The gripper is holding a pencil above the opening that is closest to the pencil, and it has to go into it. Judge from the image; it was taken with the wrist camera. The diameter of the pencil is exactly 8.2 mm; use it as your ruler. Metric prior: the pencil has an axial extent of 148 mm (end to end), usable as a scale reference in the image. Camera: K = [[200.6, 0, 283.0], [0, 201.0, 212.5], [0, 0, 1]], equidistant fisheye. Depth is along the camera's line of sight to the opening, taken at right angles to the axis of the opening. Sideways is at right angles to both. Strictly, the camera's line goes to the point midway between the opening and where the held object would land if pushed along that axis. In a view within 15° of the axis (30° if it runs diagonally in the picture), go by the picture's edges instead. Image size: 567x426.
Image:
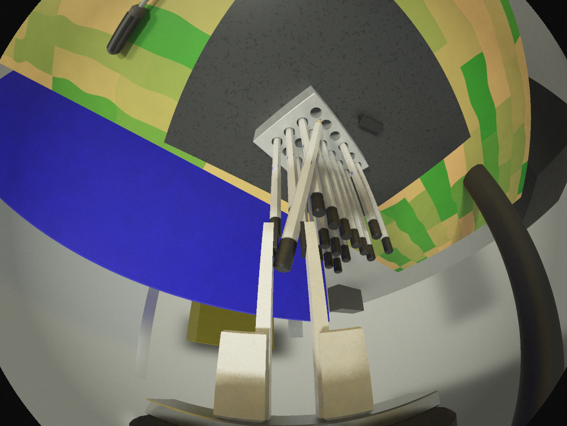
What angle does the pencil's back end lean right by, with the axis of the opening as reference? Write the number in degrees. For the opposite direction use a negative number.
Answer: -14
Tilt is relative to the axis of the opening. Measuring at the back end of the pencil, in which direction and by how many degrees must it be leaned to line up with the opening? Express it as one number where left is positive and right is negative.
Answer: -14°
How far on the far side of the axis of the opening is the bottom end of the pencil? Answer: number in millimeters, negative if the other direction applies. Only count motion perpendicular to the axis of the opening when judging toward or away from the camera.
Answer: +1.2
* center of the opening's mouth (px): [316, 112]
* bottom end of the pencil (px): [320, 119]
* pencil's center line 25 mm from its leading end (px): [317, 130]
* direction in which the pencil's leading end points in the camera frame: [0.24, -0.76, 0.60]
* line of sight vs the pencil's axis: 24 degrees
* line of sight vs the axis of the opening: 24 degrees
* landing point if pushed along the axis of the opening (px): [317, 113]
